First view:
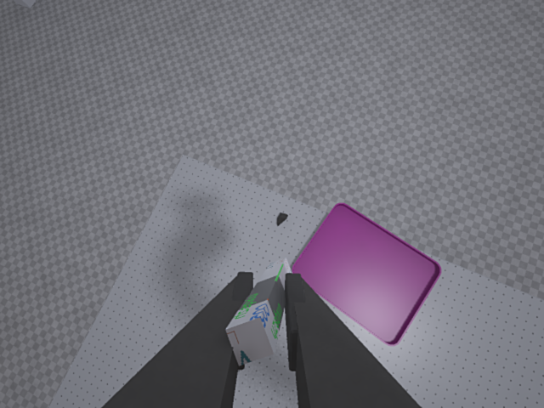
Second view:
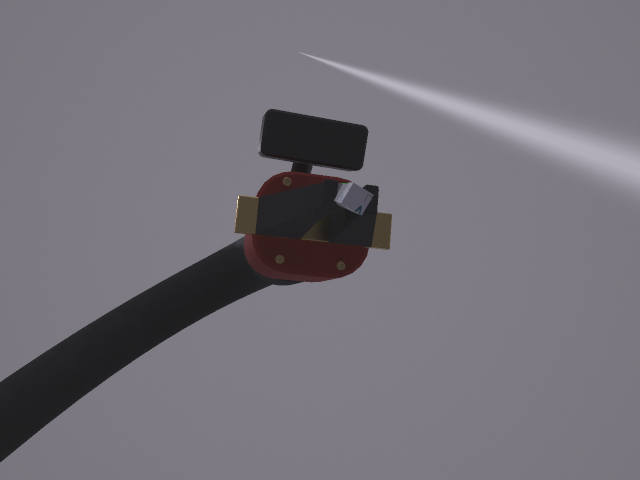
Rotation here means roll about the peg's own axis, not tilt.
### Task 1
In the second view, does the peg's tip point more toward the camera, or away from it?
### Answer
Toward
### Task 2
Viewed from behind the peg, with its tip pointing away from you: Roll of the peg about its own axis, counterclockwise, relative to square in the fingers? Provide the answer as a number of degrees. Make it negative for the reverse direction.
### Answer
23.2
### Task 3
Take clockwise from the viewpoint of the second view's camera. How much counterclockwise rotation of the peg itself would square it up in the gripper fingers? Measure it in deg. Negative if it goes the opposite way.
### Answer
23.2
